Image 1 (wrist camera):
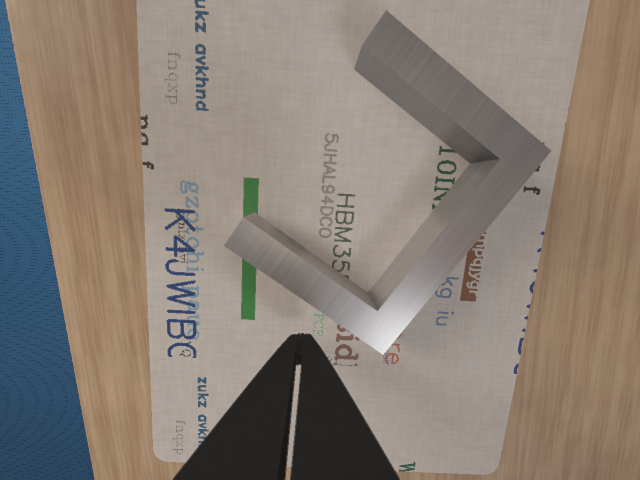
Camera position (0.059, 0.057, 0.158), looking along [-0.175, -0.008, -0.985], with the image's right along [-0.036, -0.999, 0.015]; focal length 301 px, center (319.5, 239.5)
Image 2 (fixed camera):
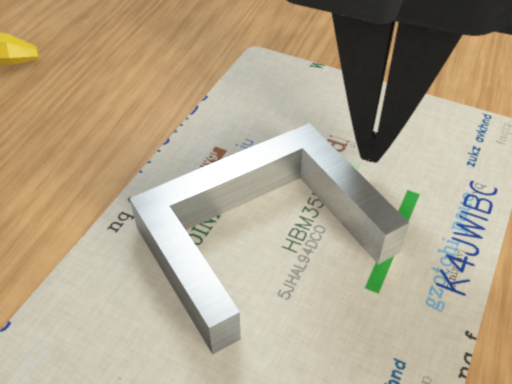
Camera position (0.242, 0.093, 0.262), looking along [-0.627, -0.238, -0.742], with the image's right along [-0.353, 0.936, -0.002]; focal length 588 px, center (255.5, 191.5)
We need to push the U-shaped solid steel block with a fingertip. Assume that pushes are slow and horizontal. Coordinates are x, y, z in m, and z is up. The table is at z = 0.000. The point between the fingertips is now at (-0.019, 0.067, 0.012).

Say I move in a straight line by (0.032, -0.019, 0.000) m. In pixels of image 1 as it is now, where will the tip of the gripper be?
(336, 277)

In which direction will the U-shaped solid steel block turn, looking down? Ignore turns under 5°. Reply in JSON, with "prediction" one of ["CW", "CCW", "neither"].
{"prediction": "neither"}
